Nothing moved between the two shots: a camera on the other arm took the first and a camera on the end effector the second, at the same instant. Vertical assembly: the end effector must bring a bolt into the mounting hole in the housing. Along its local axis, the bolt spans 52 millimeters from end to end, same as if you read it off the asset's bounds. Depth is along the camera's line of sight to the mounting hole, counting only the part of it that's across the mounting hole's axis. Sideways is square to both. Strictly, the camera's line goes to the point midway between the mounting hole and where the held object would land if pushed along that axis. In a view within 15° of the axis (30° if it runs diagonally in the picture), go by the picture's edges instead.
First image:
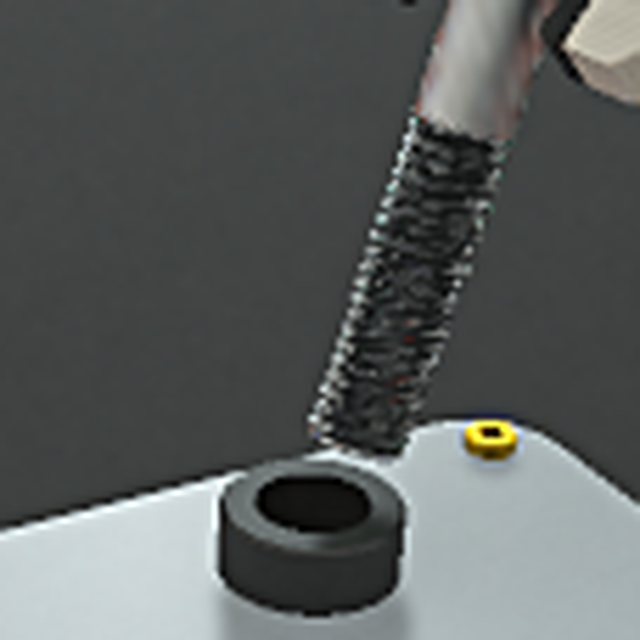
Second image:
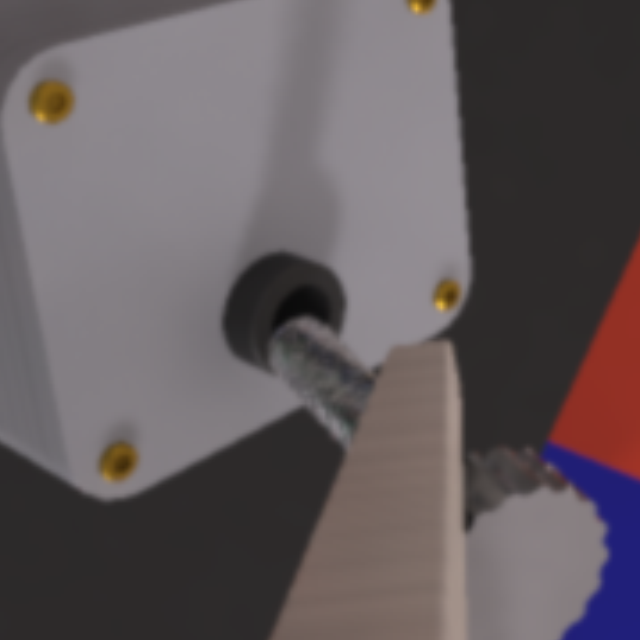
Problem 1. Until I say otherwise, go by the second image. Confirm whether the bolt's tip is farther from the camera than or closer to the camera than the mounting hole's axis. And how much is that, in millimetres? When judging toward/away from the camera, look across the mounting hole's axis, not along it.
Closer, 2.6 mm
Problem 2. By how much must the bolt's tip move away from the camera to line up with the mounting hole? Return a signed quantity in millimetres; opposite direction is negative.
2.6
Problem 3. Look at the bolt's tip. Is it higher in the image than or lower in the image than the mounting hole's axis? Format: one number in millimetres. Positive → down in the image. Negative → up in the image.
3.0
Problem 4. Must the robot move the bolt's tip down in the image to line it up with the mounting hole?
No
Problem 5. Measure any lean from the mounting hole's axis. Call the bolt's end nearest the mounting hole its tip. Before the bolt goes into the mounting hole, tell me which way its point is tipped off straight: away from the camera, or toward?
Away
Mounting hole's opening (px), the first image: (313, 502)
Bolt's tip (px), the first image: (355, 442)
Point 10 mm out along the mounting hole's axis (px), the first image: (321, 391)
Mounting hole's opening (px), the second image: (302, 320)
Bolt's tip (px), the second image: (299, 346)
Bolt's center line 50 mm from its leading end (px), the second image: (508, 570)
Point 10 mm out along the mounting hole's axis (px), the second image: (356, 343)
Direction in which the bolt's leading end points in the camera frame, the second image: [-0.56, -0.31, 0.77]
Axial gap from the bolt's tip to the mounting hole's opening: 4.2 mm
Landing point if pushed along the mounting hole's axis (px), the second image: (277, 337)
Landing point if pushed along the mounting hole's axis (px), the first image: (352, 488)
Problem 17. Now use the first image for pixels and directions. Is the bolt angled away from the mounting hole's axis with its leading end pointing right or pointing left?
Left
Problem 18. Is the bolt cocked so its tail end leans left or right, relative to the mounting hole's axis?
Right
